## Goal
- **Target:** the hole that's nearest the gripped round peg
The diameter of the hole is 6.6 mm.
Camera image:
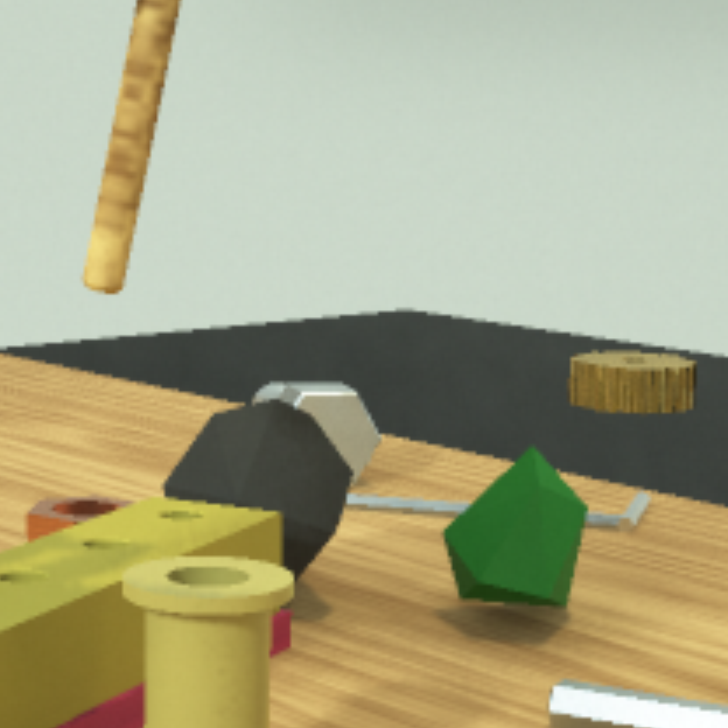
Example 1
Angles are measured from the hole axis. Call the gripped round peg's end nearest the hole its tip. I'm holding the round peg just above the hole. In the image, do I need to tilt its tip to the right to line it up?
Yes
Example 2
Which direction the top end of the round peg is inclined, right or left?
It is inclined to the right.
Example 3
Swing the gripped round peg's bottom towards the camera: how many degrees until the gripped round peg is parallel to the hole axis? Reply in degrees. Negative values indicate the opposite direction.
-1
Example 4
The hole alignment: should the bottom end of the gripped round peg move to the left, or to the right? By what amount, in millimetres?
right, 0.7 mm
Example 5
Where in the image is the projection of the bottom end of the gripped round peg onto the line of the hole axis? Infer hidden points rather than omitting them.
(106, 290)
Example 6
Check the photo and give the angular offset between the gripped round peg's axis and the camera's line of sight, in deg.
84°
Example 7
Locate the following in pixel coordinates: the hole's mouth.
(106, 543)
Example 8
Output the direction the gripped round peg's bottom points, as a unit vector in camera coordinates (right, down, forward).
[-0.21, 0.95, 0.24]
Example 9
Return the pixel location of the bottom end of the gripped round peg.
(101, 291)
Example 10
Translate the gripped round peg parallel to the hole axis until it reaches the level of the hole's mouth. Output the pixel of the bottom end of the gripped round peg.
(101, 544)
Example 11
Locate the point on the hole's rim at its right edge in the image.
(129, 543)
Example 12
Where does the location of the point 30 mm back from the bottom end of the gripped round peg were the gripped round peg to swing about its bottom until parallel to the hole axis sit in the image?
(100, 65)
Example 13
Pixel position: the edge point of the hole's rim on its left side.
(83, 543)
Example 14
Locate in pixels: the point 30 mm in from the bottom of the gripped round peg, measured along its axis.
(145, 70)
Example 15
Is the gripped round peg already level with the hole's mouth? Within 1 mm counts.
no
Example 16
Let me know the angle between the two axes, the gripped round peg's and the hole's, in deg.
11°
